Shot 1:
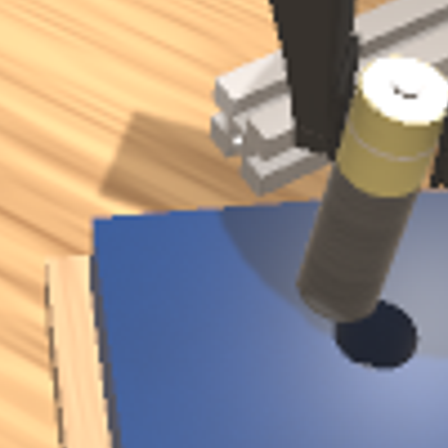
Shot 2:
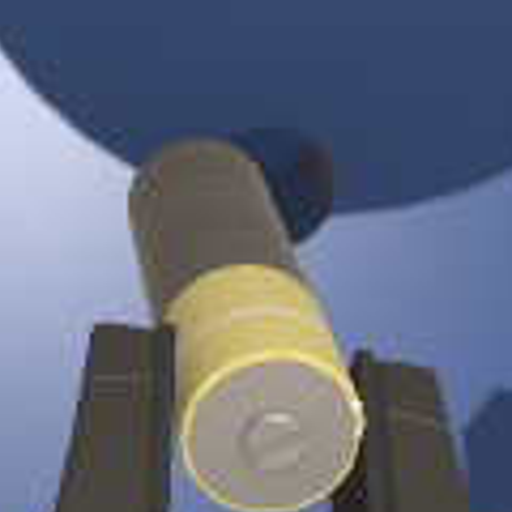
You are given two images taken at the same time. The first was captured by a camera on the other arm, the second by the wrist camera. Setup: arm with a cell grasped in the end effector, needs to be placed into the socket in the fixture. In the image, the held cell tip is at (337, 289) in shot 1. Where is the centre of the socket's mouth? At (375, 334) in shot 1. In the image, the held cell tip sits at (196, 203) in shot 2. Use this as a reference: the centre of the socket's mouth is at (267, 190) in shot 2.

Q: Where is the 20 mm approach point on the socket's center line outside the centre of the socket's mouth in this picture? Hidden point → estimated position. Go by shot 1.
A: (392, 268)

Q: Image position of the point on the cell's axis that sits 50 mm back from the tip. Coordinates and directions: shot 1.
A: (406, 88)

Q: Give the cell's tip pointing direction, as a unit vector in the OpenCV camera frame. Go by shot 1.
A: [-0.10, 0.69, 0.72]

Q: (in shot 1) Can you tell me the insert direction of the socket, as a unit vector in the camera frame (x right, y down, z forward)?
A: [-0.01, 0.66, 0.75]

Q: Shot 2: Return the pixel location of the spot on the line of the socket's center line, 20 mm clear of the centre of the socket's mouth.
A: (282, 276)

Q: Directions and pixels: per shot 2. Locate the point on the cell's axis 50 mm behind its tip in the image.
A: (272, 437)

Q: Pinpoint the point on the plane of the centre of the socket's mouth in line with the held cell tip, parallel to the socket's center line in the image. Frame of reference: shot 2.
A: (193, 171)

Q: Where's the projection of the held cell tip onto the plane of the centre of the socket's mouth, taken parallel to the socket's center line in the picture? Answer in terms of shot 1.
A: (331, 315)

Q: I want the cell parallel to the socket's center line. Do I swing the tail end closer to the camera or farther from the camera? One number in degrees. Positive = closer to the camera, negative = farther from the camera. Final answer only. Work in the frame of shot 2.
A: -3

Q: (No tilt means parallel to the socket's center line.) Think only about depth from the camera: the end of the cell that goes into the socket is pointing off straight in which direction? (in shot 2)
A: Away from the camera

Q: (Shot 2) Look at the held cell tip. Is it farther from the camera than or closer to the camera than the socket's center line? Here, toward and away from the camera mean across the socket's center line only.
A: closer

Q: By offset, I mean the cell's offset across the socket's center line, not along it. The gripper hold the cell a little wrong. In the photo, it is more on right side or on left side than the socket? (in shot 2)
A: Left side

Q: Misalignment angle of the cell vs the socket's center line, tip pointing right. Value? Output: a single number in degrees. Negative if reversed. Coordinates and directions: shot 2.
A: -5

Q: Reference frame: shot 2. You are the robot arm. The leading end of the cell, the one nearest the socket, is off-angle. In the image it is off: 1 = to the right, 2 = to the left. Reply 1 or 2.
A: 2
